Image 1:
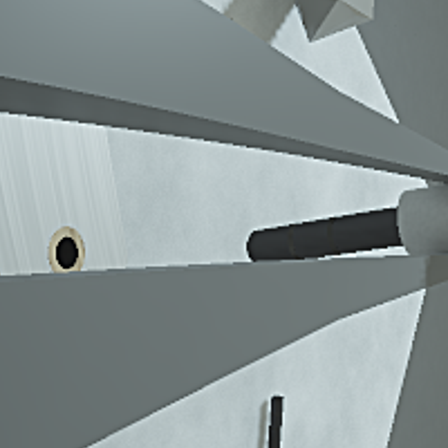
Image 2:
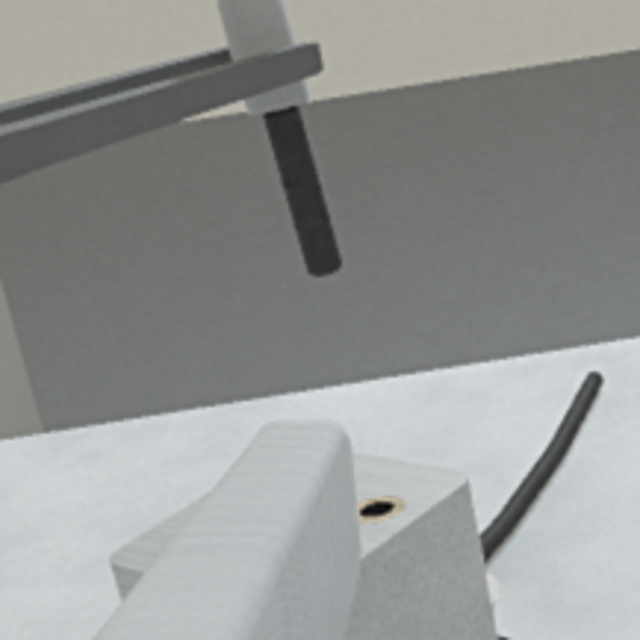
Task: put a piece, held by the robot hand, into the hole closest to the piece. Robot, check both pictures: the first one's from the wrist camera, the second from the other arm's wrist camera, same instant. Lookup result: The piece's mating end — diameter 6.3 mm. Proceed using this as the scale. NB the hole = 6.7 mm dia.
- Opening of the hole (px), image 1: [66, 253]
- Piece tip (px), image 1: [253, 249]
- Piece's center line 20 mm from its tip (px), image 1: [355, 233]
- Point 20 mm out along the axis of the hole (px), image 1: [138, 251]
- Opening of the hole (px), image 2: [376, 509]
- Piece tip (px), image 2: [326, 273]
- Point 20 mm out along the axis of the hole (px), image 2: [356, 411]
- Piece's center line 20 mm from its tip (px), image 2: [295, 162]
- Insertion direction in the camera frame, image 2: [0.14, 0.91, 0.38]
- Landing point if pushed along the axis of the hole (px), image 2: [376, 509]
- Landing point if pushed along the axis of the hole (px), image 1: [66, 253]
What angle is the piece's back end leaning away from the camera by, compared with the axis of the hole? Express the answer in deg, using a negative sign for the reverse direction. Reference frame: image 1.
-0.3
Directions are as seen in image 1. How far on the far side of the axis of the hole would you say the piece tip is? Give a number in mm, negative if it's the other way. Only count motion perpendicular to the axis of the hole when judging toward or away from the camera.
-0.1
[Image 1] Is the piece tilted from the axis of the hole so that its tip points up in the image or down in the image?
Down
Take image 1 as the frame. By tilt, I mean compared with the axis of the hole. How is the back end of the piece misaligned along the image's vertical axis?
Tilted up
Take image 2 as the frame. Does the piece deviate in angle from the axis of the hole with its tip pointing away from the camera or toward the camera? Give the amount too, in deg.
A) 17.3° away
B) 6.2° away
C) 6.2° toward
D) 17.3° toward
C
